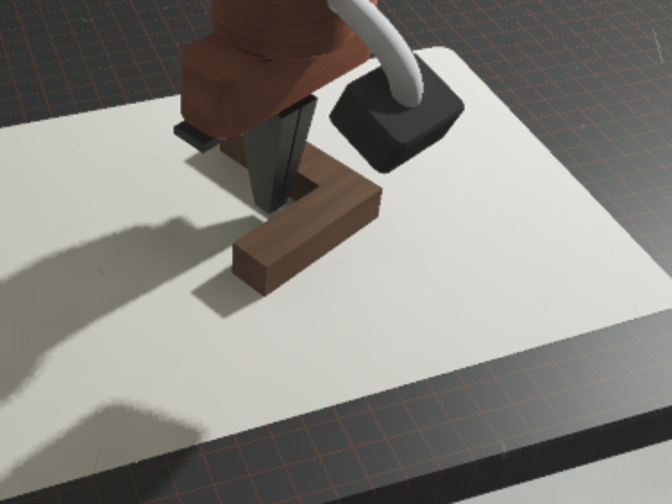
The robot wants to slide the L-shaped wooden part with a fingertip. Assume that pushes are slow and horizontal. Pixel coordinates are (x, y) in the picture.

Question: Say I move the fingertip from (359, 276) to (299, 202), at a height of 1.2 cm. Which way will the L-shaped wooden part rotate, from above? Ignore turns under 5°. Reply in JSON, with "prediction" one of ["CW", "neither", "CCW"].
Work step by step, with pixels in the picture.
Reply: In the picture, it goes mostly up.
The center of mass is at (295, 195).
The push's line passes through the center of mass.
Pushing up, through the center of mass, slides it with almost no turn.
Answer: {"prediction": "neither"}
